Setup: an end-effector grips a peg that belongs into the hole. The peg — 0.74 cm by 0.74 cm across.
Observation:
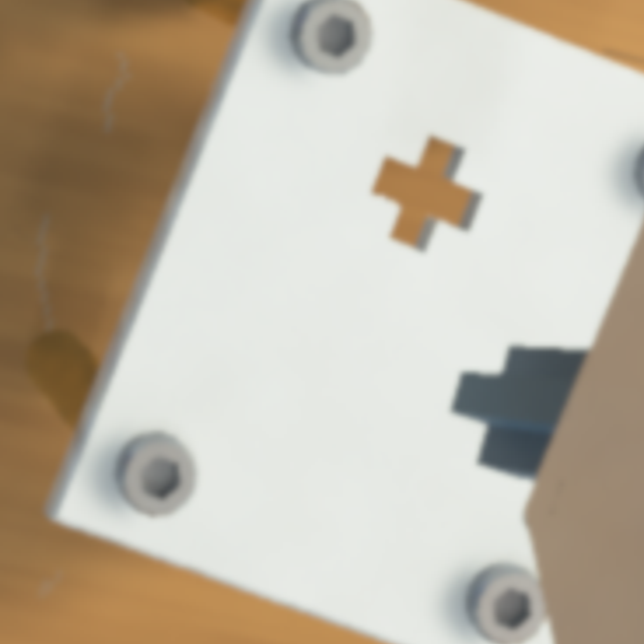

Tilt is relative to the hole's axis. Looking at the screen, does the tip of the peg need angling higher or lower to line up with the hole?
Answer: Higher
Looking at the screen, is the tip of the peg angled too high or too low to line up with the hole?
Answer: Too low
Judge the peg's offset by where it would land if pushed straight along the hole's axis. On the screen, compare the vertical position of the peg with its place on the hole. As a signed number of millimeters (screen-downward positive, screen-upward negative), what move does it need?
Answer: -8.7 mm
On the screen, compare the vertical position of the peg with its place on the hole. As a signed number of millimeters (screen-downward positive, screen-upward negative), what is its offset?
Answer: +8.7 mm
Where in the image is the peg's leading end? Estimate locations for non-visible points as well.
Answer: [511, 411]
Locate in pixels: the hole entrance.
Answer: [427, 194]
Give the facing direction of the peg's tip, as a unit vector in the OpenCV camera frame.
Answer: [-0.12, 0.20, 0.97]
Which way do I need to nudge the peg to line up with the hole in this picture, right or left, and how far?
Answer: Right, 2.9 mm
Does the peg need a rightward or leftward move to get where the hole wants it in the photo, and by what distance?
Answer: Rightward, 2.9 mm
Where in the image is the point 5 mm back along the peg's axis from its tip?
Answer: [538, 414]
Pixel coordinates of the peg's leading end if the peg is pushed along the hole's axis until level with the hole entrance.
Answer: [385, 322]
